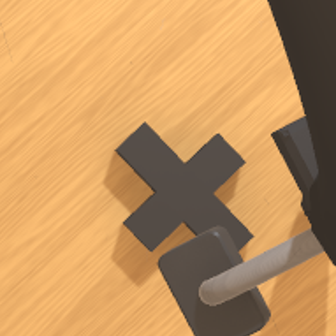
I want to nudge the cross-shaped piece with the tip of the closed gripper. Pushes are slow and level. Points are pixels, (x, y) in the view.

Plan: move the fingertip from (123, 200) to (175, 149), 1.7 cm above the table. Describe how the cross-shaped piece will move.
It slides, and turns clockwise by about 30° (seen from above).
